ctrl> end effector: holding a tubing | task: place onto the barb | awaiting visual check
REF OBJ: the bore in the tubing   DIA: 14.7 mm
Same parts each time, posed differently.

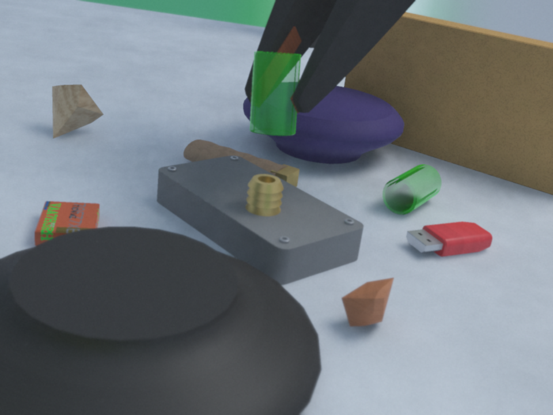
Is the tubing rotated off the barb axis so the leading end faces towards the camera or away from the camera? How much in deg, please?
10 deg towards
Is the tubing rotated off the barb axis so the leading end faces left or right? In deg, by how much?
3 deg right
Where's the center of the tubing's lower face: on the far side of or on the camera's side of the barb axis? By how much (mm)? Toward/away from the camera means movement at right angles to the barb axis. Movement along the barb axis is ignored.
0.0 mm
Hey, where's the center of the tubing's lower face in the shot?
[272, 132]
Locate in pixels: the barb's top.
[266, 179]
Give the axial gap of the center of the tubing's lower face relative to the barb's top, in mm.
19.7

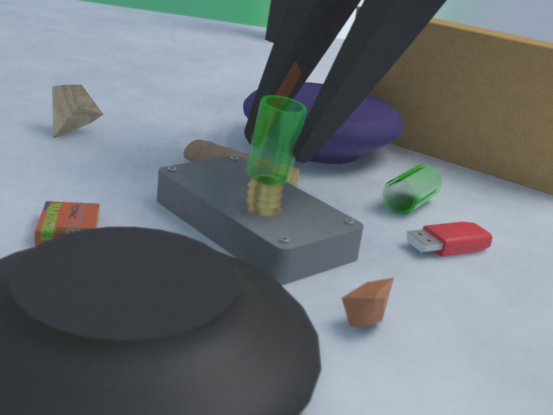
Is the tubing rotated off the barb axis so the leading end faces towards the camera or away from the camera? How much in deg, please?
3 deg away
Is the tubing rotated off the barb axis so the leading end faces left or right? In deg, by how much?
6 deg left
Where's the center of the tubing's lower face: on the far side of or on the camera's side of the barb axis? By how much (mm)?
0.1 mm to the camera's side
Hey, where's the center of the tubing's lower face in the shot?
[267, 174]
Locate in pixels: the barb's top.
[266, 179]
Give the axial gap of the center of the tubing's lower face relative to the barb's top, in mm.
2.0

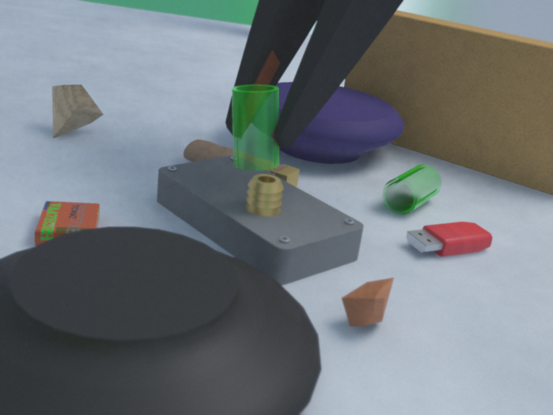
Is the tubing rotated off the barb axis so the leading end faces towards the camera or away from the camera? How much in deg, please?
5 deg towards
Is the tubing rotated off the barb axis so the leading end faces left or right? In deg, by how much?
7 deg right
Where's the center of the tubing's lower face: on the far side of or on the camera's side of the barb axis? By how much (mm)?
2.2 mm to the camera's side
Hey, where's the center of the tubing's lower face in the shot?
[256, 165]
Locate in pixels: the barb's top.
[266, 179]
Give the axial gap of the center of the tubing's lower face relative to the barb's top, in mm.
6.3

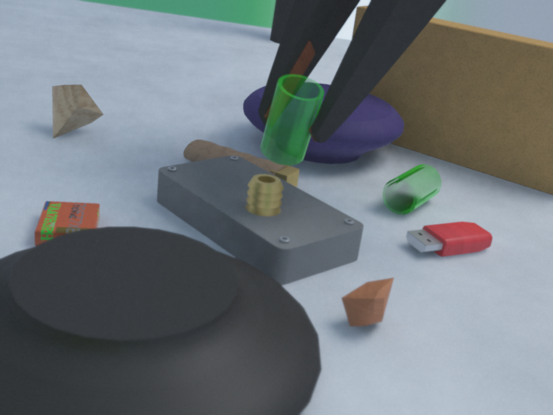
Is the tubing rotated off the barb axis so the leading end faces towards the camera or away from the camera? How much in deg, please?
16 deg away
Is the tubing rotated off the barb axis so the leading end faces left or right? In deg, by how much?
7 deg left
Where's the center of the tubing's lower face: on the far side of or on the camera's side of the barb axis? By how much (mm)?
2.9 mm to the far side
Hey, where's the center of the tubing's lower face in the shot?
[282, 151]
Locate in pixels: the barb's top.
[266, 179]
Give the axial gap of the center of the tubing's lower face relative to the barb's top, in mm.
11.2

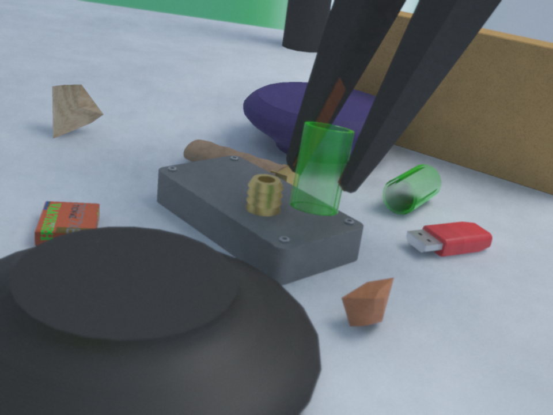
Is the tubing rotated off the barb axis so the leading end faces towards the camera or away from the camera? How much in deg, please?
10 deg towards
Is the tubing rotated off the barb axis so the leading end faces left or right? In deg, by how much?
3 deg left
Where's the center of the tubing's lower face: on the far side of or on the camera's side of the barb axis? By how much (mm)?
26.5 mm to the camera's side
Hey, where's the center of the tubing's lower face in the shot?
[313, 208]
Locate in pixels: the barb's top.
[266, 179]
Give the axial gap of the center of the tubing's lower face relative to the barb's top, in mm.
1.7

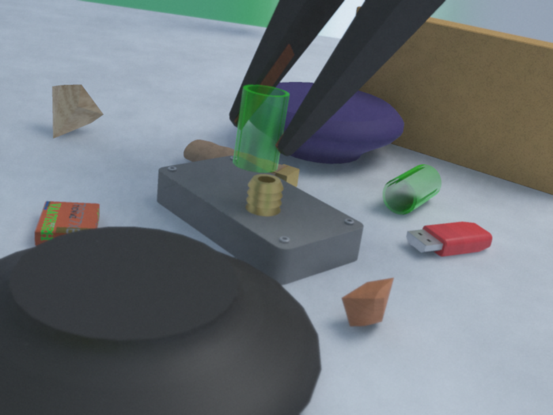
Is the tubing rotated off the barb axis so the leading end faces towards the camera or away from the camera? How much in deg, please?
3 deg towards
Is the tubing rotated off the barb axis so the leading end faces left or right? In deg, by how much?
2 deg left
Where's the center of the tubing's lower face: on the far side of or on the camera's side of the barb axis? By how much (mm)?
0.7 mm to the camera's side
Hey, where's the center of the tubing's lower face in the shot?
[255, 165]
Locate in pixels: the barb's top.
[266, 179]
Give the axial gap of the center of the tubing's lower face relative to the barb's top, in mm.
5.5

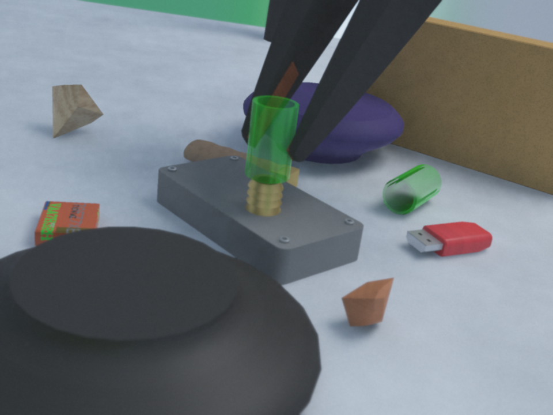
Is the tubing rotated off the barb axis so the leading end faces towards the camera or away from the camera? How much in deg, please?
0 deg
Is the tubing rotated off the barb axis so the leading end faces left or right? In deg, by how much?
0 deg
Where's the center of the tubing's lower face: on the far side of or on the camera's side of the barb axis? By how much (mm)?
0.0 mm
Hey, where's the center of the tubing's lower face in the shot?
[267, 175]
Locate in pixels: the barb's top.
[266, 179]
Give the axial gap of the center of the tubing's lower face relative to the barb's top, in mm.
1.6

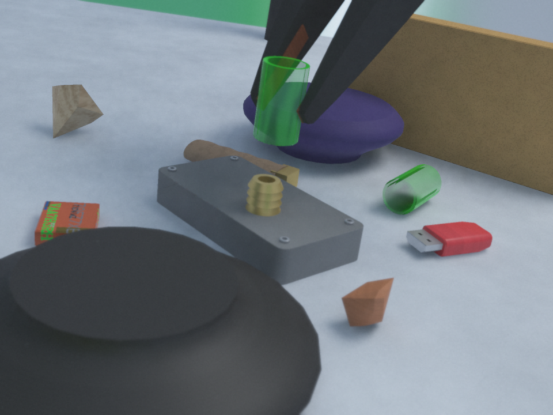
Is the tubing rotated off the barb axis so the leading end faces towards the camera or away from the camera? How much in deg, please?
1 deg away
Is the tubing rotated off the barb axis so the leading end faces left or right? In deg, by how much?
2 deg left
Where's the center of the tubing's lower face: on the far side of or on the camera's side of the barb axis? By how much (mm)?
2.3 mm to the far side
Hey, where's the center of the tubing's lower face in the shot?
[275, 138]
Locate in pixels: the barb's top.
[266, 179]
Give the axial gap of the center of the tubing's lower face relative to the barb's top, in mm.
16.8
